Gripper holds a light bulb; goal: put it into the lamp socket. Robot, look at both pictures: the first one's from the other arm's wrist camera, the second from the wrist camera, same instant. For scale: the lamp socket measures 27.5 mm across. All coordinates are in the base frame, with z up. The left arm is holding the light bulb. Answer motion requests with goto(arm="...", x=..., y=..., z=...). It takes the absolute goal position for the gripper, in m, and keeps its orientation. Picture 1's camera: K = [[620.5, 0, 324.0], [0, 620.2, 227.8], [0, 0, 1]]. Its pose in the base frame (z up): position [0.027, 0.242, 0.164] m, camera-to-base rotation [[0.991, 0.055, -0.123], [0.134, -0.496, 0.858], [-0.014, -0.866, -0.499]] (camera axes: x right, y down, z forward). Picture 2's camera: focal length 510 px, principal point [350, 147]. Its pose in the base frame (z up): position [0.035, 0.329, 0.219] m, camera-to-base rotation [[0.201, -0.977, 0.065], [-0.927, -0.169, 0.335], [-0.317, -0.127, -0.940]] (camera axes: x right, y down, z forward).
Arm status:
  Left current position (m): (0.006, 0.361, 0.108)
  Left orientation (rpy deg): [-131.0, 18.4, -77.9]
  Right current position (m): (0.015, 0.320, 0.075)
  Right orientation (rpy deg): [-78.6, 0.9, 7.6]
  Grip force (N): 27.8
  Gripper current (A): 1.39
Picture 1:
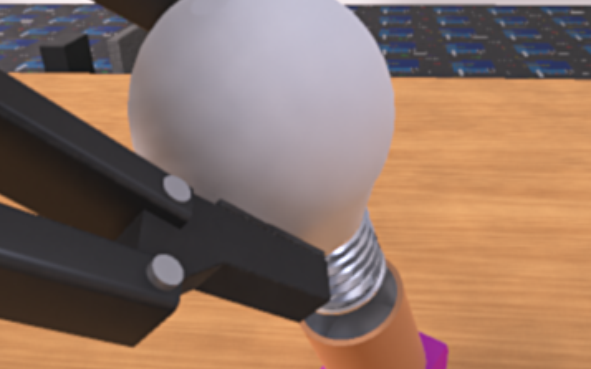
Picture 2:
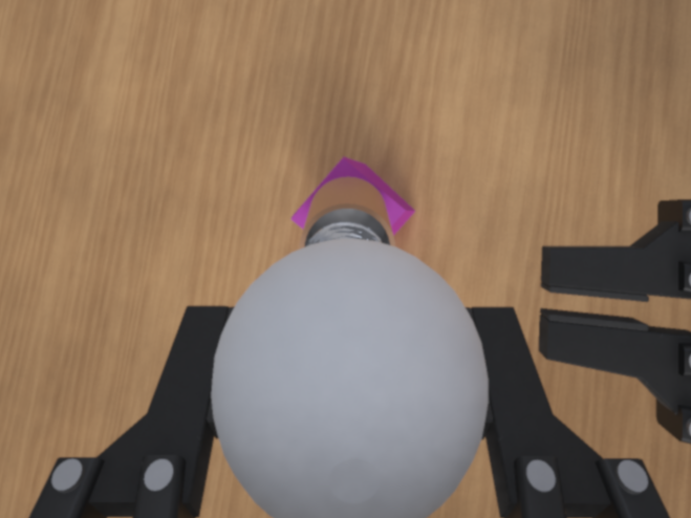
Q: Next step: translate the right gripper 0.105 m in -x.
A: goto(arm="right", x=-0.090, y=0.320, z=0.075)
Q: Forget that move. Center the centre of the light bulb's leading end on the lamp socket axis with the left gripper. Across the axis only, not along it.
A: goto(arm="left", x=0.006, y=0.360, z=0.108)
